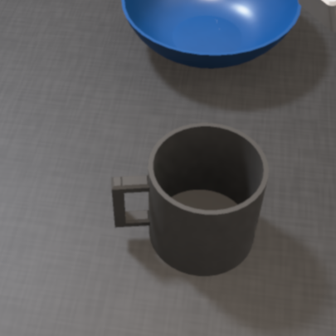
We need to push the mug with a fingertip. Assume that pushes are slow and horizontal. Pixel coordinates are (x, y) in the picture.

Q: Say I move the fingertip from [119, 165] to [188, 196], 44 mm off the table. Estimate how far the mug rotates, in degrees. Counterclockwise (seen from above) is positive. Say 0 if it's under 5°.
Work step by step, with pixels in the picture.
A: In the picture, it goes mostly right.
The center of mass is at [196, 206]. Projected to the push's height, it's at [197, 198].
The push's line passes through the center of mass.
Pushing right, through the center of mass, slides it with almost no turn.
Answer: 0
